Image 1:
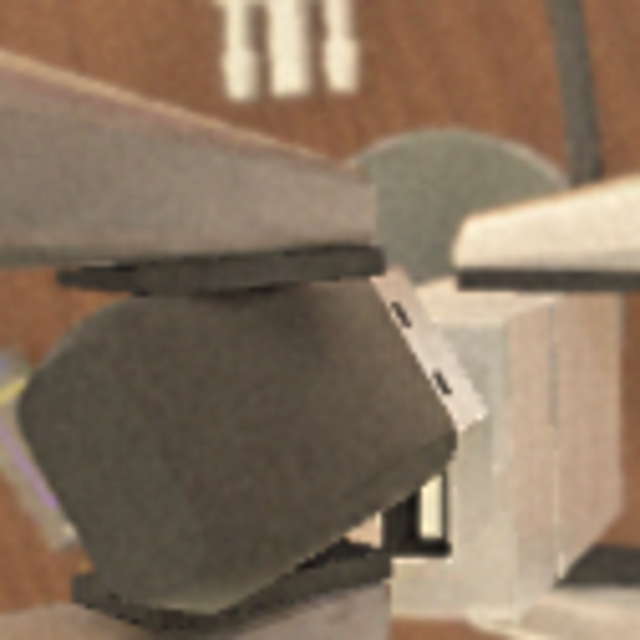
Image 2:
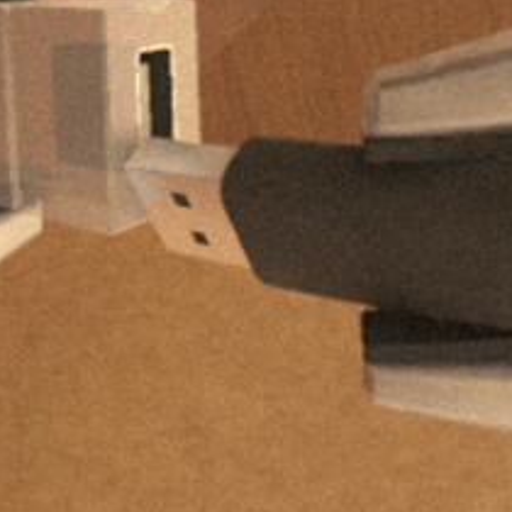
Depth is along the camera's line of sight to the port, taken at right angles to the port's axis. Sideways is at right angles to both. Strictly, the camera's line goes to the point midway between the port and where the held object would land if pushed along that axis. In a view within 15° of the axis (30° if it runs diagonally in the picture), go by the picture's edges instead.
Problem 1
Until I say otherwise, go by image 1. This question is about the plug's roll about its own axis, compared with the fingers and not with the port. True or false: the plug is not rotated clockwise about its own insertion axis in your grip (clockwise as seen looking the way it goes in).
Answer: True
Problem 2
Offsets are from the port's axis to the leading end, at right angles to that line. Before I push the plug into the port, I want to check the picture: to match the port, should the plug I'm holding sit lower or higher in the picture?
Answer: lower
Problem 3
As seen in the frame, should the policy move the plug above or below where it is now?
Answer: Below
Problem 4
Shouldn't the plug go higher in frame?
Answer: No
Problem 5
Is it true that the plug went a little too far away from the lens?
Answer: No
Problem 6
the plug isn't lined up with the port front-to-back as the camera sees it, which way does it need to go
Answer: back, away from the camera
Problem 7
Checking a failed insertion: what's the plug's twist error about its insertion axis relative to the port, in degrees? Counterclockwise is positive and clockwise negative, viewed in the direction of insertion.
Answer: 31°
